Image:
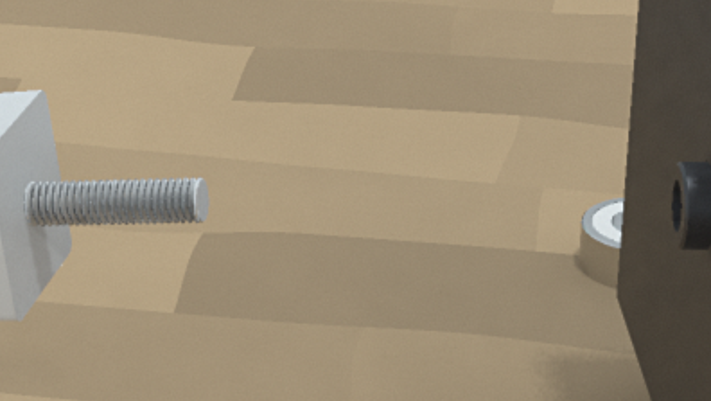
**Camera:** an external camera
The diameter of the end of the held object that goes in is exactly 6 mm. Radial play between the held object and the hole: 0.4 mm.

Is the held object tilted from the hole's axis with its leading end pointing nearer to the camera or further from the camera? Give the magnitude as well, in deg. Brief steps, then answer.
If it were straight, the held object would be seen about 91° from end-on
It's seen about 106° from end-on
Its back end leans 106 - 91 = 15° further from the camera, so its leading end points nearer to the camera
Answer: Nearer, 15°
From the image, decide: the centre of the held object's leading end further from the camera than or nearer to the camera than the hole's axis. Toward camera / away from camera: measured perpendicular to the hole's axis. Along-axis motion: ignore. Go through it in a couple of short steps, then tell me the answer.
Leading end at (202, 200), hole at (676, 206)
Gap along the axis ≈ 61.2 mm
Pushed straight in, it lands at (679, 196)
Its miss has a component of 2.8 px nearer to the camera
Scale that way ≈ 1.49 px/mm
Offset = 2.8 / 1.49 = 1.9 mm
Answer: Nearer
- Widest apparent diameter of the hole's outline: 52 px
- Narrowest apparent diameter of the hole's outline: 10 px
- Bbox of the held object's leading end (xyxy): [196, 177, 209, 222]
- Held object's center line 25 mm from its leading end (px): (19, 204)
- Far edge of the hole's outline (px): (671, 205)
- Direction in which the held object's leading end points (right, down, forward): [0.97, -0.01, -0.25]
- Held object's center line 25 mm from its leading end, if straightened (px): (7, 201)
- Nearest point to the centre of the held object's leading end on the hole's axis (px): (203, 209)
